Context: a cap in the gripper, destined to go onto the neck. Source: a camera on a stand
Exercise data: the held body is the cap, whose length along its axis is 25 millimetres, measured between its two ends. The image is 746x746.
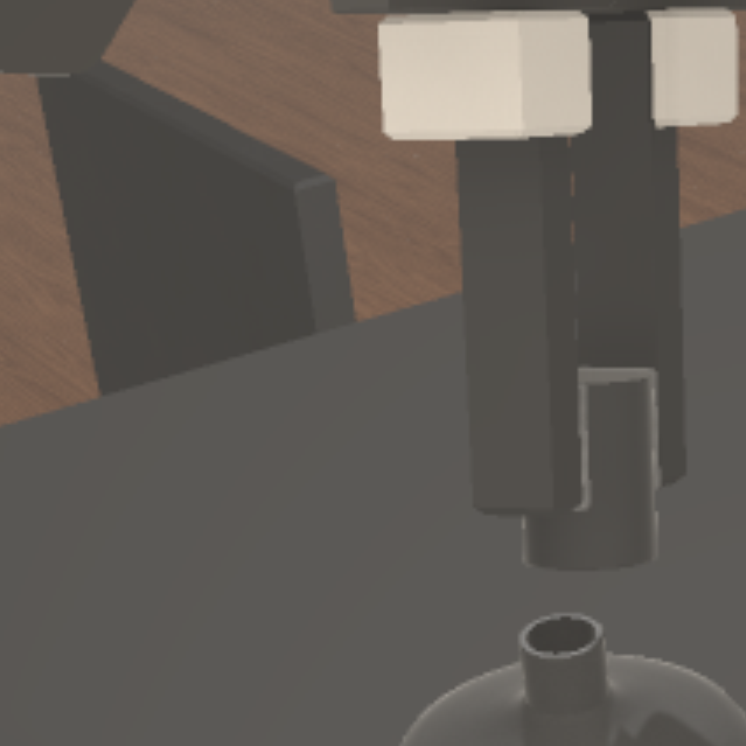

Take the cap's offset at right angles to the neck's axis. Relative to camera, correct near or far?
Far
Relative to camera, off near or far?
Near
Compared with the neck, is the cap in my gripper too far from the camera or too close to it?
It's too close to the camera.
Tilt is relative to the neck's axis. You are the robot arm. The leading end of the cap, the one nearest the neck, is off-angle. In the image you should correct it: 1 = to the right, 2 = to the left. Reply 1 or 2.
1
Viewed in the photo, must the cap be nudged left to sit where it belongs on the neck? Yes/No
Yes
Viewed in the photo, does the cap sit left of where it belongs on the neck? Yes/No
No
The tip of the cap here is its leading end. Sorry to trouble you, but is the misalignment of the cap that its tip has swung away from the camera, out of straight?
No
